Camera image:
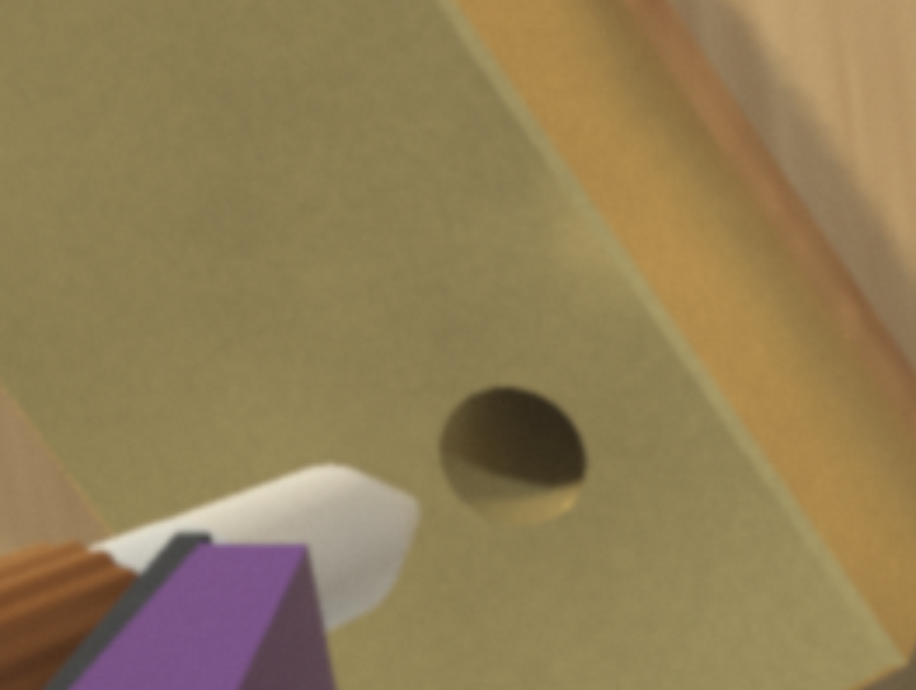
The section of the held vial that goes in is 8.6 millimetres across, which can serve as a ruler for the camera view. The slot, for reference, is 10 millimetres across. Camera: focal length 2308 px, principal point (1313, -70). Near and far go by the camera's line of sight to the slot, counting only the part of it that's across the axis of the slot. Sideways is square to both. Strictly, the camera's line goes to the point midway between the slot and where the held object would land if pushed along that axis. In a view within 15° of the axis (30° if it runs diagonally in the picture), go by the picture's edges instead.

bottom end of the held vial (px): (402, 512)
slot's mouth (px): (512, 456)
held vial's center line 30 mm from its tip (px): (65, 657)
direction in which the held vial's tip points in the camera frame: [0.13, 0.03, 0.99]

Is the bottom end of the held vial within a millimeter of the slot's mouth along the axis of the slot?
no
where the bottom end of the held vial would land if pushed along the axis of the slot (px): (512, 394)

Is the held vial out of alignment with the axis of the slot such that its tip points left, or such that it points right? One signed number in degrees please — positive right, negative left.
+13

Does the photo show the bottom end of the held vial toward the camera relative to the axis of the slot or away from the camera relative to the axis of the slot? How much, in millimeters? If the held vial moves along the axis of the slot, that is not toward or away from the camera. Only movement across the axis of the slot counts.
toward, 3 mm

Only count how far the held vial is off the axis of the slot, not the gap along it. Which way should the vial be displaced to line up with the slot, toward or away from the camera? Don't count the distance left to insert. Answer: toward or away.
away

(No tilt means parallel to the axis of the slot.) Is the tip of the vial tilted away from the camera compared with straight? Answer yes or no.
yes

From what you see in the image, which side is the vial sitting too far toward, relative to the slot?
The left

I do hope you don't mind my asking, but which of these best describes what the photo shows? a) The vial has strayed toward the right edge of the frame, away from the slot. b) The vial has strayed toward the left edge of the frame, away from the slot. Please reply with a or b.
b
